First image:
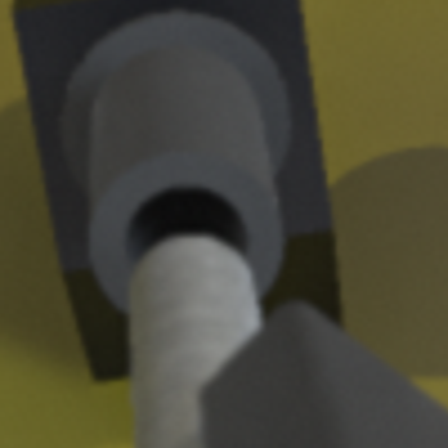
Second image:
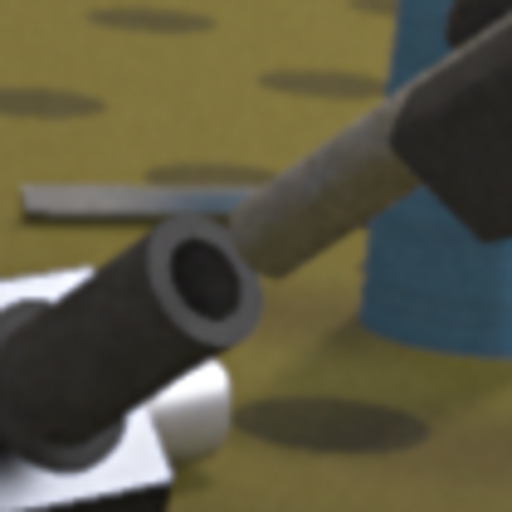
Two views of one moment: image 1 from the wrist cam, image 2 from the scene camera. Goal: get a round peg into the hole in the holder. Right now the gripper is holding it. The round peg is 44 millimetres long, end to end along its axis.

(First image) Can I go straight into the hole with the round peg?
Yes. It's lined up and straight, so slide it straight in.
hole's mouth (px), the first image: [185, 242]
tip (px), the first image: [191, 294]
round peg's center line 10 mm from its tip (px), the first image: [198, 367]
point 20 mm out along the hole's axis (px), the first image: [199, 384]
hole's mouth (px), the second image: [205, 279]
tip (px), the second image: [264, 238]
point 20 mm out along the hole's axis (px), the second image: [356, 175]
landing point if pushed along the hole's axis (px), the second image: [205, 279]
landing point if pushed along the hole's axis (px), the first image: [186, 242]
